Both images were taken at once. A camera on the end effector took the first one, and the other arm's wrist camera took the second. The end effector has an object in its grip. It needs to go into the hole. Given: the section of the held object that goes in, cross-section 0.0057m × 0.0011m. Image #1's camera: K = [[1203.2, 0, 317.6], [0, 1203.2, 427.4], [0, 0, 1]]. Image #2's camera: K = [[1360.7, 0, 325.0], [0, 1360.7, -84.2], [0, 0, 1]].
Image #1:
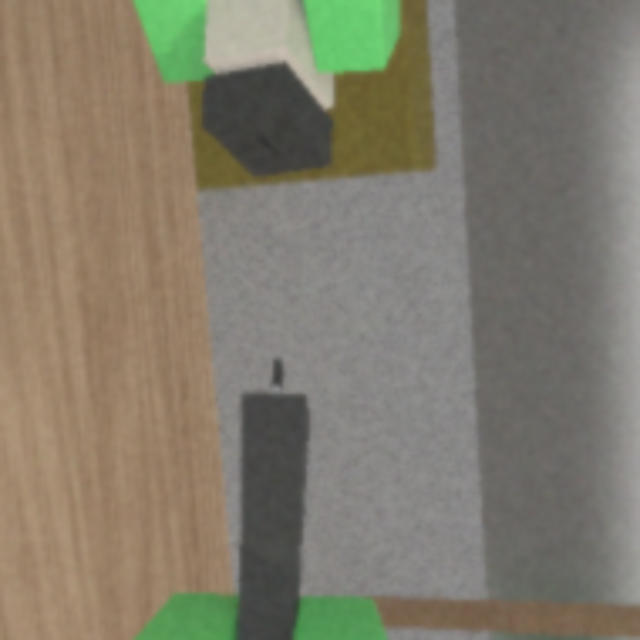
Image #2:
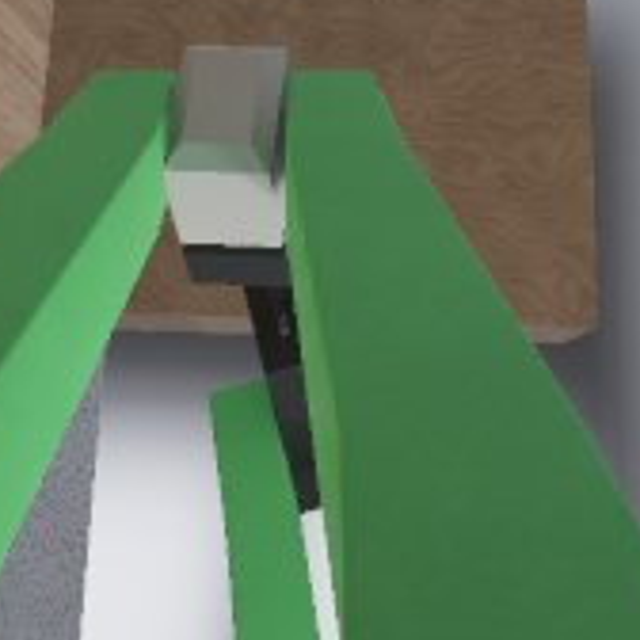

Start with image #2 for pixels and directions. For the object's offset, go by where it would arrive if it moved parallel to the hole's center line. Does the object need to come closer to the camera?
Yes.
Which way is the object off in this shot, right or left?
It's off to the right.
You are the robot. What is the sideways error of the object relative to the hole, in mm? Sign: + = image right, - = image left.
+1.5 mm
